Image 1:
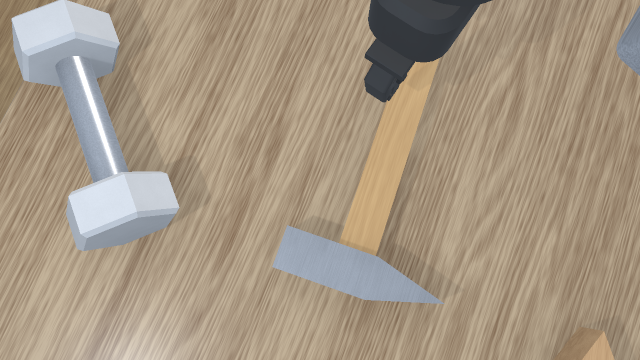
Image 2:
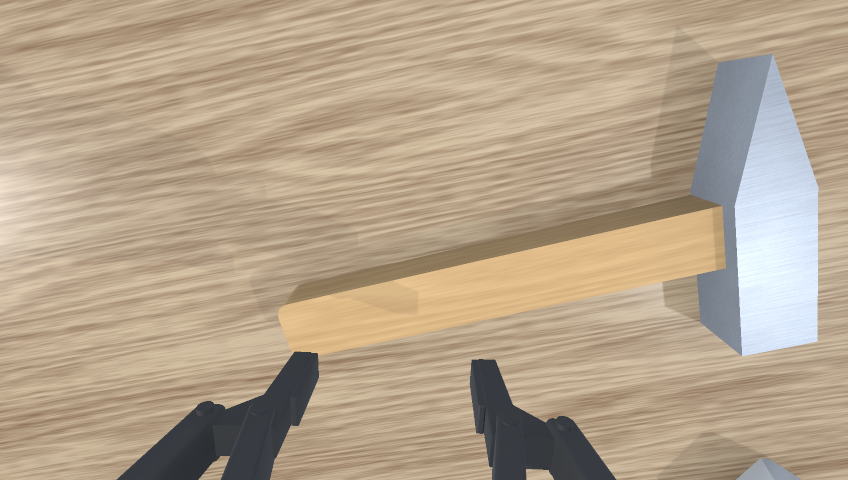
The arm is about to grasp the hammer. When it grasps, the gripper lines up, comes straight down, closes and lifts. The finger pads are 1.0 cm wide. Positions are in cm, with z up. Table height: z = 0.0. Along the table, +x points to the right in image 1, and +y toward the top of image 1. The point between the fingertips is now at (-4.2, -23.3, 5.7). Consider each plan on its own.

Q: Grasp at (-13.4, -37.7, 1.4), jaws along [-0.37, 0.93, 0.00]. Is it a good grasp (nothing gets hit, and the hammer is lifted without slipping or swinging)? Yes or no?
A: No

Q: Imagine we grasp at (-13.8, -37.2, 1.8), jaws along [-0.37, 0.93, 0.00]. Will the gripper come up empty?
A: Yes.

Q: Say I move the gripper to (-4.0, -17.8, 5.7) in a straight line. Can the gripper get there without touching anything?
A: Yes
